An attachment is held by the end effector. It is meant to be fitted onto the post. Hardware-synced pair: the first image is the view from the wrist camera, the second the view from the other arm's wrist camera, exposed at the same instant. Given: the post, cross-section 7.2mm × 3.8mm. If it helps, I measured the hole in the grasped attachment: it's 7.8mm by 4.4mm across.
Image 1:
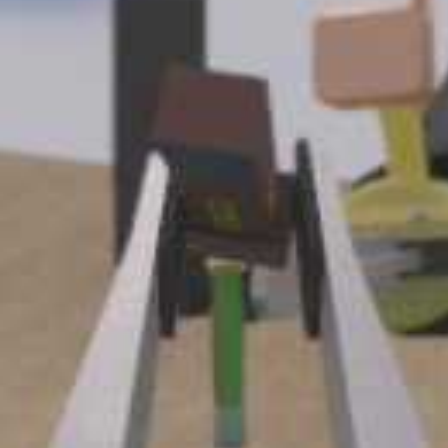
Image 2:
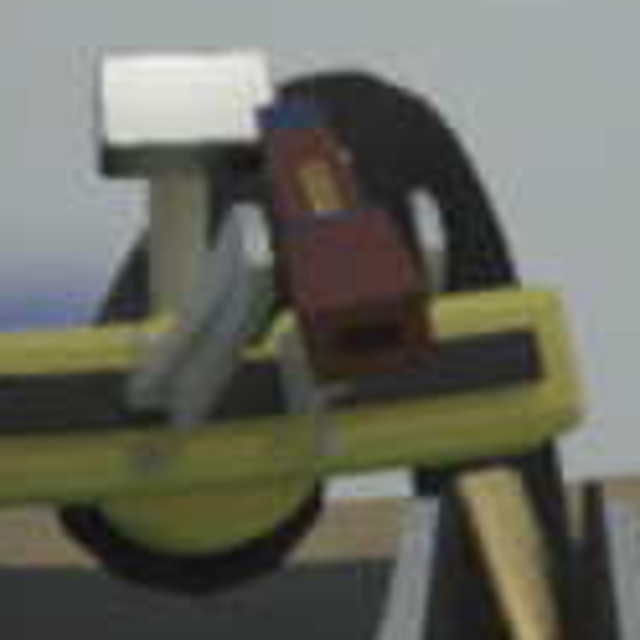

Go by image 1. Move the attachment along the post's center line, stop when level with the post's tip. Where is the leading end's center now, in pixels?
(246, 303)
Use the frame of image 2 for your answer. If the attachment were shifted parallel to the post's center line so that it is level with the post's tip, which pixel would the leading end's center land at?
(429, 524)
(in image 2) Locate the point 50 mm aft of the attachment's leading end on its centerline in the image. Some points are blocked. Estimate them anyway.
(298, 152)
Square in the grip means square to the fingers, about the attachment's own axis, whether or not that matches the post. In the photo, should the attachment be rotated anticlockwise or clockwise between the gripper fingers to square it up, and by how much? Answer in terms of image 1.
It should be rotated 11° anticlockwise between the fingers.
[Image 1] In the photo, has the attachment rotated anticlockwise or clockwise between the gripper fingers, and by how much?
It has rotated 11° clockwise between the fingers.
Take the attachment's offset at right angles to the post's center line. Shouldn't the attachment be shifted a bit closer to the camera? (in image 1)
No
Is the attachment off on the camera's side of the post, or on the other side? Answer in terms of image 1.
the camera's side
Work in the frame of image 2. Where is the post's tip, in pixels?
(478, 475)
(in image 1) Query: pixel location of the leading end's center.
(247, 231)
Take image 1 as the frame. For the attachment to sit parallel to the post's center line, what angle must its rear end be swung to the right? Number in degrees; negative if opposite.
4
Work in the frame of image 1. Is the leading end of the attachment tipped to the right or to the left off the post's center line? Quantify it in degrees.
right, 4°
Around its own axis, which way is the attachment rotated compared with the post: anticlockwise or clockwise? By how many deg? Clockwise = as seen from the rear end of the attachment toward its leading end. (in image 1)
clockwise, 11°
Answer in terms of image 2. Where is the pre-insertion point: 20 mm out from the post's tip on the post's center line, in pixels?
(422, 315)
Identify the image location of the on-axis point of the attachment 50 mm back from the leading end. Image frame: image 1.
(218, 139)
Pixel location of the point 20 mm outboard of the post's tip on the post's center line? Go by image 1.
(225, 200)
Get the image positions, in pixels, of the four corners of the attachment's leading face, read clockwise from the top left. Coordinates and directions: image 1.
(209, 192), (298, 206), (286, 270), (195, 255)
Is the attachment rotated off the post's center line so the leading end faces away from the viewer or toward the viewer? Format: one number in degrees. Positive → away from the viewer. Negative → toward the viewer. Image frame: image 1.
22
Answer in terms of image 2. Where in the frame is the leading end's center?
(370, 339)
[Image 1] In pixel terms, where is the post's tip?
(226, 261)
